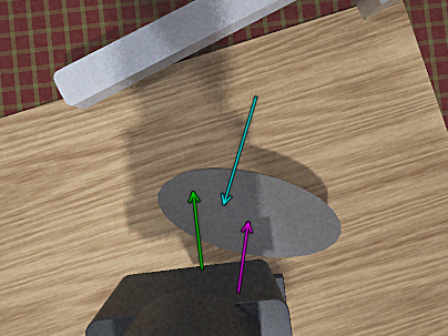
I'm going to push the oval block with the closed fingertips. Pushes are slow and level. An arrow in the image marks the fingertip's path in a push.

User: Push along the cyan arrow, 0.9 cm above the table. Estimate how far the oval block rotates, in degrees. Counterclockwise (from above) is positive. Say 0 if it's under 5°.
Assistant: 27
